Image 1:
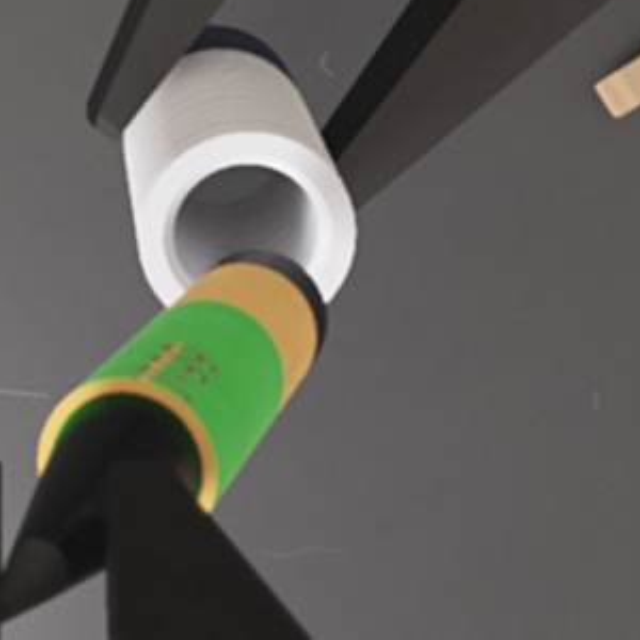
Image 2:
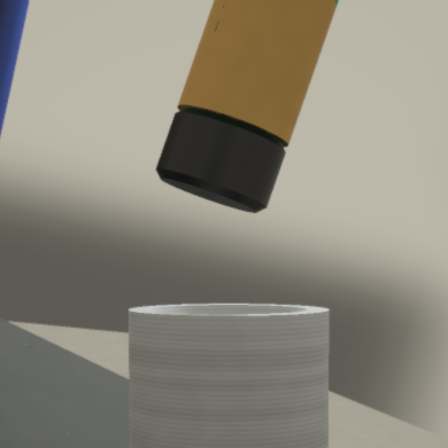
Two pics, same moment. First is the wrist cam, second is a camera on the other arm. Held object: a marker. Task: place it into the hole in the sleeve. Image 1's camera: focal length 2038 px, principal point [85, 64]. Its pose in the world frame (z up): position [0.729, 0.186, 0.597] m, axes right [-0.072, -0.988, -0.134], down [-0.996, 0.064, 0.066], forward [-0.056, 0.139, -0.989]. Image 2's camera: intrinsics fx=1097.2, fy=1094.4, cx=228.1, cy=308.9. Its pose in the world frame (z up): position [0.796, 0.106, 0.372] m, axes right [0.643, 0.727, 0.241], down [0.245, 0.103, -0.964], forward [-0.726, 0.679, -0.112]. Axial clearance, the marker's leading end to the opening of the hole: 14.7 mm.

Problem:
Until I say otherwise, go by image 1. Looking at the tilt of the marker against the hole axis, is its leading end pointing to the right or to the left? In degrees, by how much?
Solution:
right, 13 degrees
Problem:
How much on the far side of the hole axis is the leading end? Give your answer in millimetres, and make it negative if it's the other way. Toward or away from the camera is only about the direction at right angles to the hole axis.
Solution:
+4.0
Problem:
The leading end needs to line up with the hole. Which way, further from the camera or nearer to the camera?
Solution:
nearer
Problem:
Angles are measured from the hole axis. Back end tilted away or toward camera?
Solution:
toward
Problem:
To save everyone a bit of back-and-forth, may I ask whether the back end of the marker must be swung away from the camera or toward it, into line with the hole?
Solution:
Away
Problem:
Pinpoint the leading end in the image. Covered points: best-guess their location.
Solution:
[261, 315]
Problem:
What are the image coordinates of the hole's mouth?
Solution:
[247, 236]
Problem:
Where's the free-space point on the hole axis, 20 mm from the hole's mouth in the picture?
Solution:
[265, 298]
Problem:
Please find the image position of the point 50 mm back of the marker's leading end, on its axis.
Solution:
[158, 432]
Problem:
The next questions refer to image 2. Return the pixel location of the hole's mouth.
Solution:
[228, 309]
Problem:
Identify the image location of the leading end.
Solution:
[208, 195]
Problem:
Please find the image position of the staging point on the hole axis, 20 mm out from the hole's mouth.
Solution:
[228, 153]
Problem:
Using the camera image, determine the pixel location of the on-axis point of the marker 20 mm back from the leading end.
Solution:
[258, 51]
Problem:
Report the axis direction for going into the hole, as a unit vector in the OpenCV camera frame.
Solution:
[0.00, 1.00, 0.06]
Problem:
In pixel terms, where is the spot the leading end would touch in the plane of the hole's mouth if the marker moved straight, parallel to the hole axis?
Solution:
[208, 307]
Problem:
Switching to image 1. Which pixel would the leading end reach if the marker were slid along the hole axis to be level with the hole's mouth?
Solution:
[247, 269]
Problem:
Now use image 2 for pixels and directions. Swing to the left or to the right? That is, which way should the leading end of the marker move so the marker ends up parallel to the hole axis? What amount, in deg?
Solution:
right, 19 degrees
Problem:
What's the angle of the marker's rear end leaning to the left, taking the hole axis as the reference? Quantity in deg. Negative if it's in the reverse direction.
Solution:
-19
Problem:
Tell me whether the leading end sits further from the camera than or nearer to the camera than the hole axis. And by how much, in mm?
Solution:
further, 3.2 mm
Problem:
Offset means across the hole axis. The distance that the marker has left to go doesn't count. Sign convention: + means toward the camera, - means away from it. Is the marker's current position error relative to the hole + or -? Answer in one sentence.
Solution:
The error is -.
